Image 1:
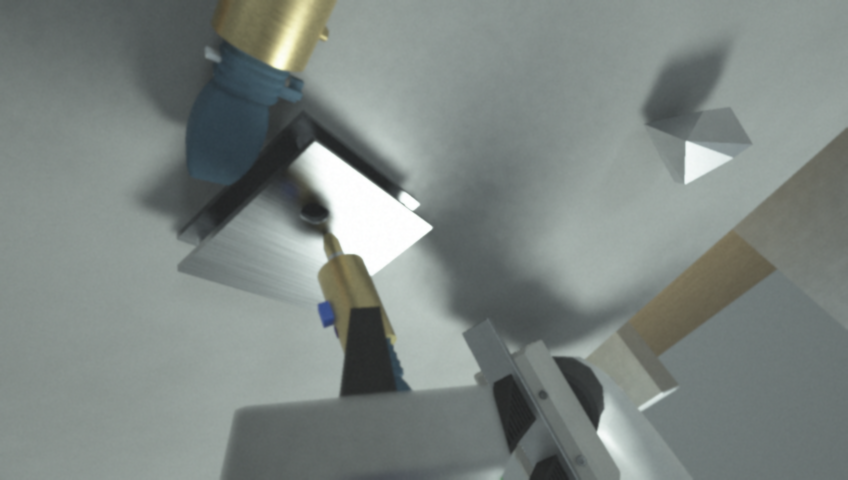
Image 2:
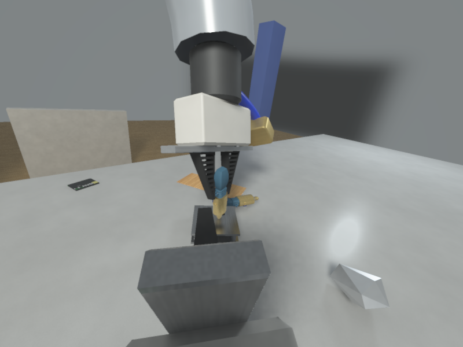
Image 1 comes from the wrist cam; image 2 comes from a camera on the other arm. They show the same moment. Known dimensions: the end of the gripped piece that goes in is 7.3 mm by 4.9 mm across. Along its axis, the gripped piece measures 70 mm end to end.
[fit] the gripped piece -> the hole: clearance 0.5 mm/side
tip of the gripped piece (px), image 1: (328, 237)
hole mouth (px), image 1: (315, 213)
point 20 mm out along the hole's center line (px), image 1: (332, 268)
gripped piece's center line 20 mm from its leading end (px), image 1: (350, 295)
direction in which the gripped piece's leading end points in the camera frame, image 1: [-0.41, -0.81, 0.43]
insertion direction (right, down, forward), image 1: [-0.37, -0.72, 0.58]
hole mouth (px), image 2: (222, 213)
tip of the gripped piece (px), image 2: (219, 217)
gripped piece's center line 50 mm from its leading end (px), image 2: (220, 184)
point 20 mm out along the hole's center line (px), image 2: (224, 199)
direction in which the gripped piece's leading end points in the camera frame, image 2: [-0.07, 0.83, 0.55]
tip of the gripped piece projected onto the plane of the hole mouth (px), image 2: (219, 217)
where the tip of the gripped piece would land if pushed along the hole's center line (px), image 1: (327, 235)
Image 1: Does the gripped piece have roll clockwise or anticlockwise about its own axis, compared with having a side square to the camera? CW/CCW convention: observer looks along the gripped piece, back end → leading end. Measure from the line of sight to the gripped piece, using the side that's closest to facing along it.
clockwise
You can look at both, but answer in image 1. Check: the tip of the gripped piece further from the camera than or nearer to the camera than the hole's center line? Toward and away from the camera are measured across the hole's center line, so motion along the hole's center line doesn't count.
further
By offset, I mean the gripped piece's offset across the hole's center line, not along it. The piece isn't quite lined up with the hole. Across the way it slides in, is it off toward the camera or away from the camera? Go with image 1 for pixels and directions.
away
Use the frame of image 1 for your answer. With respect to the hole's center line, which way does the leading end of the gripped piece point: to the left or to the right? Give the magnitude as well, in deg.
left, 2.5°
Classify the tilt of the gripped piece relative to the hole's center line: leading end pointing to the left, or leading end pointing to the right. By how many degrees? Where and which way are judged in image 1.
left, 2.5°
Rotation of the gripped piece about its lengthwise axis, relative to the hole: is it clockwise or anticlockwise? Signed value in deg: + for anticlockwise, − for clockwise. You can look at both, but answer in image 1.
-42.2
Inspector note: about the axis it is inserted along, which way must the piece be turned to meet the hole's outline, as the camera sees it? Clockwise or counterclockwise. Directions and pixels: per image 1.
counterclockwise
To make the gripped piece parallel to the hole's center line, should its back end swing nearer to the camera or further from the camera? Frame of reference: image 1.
nearer
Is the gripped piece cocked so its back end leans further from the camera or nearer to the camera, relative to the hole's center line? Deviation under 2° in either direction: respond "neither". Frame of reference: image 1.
further
